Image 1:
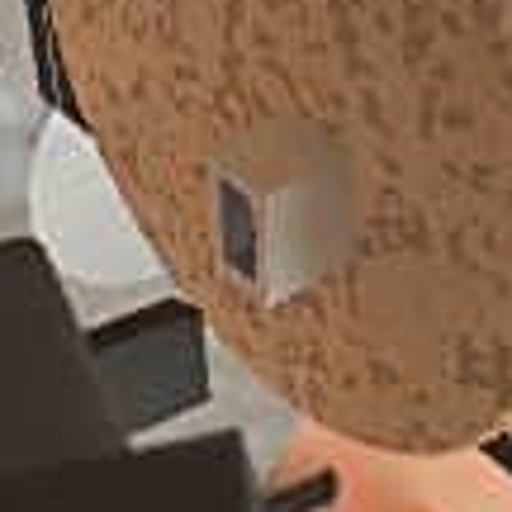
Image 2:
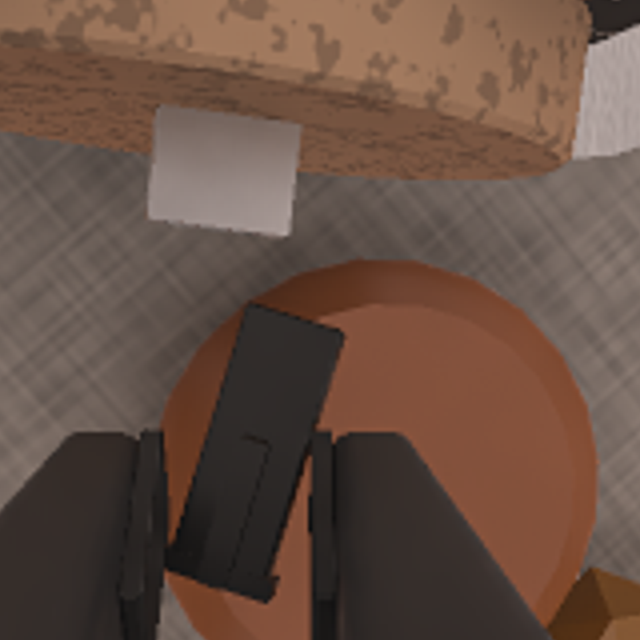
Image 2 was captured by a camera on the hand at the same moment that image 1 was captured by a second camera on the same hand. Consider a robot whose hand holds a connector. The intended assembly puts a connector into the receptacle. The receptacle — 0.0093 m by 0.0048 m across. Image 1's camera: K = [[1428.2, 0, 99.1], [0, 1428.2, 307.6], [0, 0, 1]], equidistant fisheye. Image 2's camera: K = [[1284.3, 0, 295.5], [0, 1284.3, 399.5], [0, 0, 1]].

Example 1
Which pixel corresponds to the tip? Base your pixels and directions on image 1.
(192, 348)

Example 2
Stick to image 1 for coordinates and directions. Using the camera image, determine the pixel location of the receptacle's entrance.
(238, 231)

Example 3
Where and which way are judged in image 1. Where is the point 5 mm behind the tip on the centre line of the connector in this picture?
(146, 367)

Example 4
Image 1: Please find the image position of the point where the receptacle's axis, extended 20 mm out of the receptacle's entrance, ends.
(42, 336)

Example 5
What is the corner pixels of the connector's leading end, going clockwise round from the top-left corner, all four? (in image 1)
(171, 294), (204, 307), (213, 402), (180, 386)

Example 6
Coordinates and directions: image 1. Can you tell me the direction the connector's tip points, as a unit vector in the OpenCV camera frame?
[0.81, -0.31, 0.50]

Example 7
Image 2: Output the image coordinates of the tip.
(297, 317)

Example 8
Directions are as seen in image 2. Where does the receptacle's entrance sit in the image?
(214, 228)

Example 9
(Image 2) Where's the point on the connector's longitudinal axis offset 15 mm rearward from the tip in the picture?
(248, 477)

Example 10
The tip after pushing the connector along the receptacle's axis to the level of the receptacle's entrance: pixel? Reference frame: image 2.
(307, 239)

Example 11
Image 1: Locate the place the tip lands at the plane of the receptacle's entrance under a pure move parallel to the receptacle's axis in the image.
(255, 312)

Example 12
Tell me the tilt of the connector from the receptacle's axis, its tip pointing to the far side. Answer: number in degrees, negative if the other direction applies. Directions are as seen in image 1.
10

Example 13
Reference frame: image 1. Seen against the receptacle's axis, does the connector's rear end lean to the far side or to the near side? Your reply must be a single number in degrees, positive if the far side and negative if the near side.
-10

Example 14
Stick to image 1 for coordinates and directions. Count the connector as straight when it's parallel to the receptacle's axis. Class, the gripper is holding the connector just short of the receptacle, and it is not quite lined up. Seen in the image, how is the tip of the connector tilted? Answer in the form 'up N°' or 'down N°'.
down 6°

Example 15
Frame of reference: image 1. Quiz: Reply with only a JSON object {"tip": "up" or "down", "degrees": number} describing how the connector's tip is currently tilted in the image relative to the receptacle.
{"tip": "down", "degrees": 6}

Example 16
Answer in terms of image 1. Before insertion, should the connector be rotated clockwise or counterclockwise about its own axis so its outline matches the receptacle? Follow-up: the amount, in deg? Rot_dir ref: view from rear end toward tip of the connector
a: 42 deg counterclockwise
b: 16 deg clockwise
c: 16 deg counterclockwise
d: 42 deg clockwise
b

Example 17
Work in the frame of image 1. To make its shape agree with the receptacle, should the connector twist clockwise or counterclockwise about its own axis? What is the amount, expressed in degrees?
16 deg clockwise

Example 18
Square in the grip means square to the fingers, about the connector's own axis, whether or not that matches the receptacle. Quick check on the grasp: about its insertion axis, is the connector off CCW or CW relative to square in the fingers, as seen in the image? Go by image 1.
CCW

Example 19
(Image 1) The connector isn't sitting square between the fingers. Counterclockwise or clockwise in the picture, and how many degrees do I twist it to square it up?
Clockwise, 6°

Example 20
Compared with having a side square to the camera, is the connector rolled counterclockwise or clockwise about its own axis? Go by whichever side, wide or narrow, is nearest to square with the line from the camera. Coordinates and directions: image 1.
clockwise

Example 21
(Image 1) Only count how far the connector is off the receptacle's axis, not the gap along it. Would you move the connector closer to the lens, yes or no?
Yes

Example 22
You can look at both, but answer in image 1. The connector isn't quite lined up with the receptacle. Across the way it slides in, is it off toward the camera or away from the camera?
away
